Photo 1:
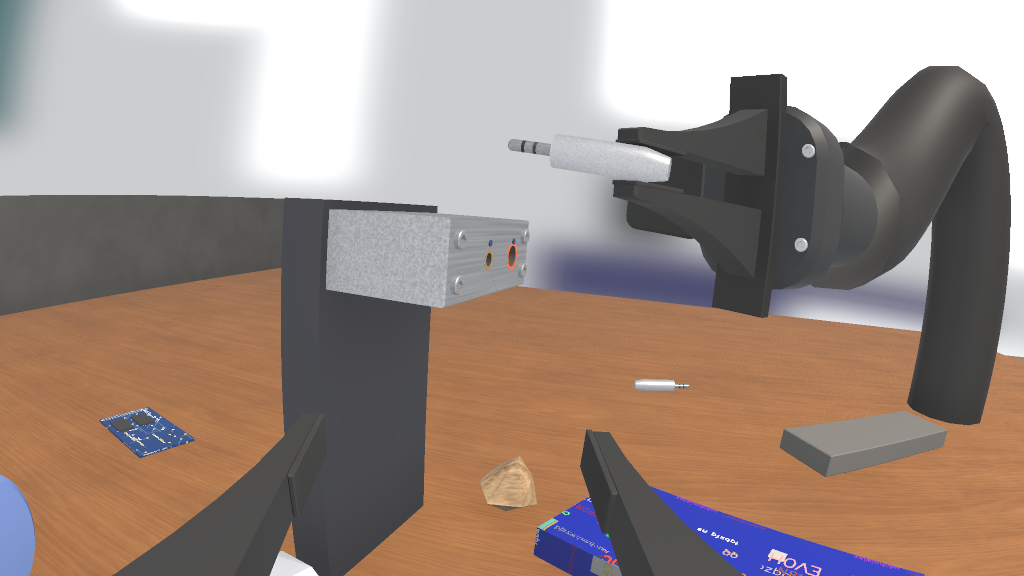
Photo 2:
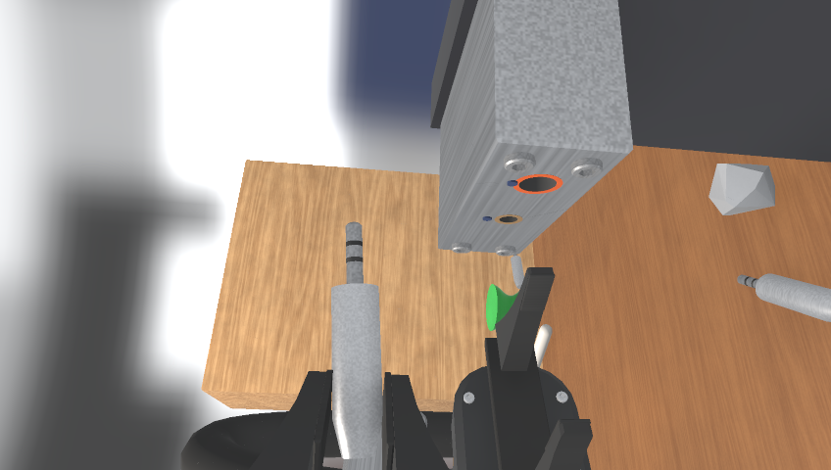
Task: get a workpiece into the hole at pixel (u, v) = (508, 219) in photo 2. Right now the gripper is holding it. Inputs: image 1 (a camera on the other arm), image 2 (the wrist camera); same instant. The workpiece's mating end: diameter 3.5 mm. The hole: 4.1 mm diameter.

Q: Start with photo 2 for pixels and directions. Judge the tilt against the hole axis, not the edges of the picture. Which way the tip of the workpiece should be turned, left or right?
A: It should be turned to the right.
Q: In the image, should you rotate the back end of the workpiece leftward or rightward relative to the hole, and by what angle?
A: Leftward, 5°
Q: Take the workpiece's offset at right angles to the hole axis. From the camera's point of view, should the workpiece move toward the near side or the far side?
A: Toward the far side.
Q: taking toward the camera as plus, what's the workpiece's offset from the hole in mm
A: +4.6 mm
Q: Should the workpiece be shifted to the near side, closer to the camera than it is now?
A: No
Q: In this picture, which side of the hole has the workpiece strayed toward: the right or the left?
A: It has strayed toward the left.
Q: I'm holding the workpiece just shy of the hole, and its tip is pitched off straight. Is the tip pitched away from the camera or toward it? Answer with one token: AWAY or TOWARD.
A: TOWARD
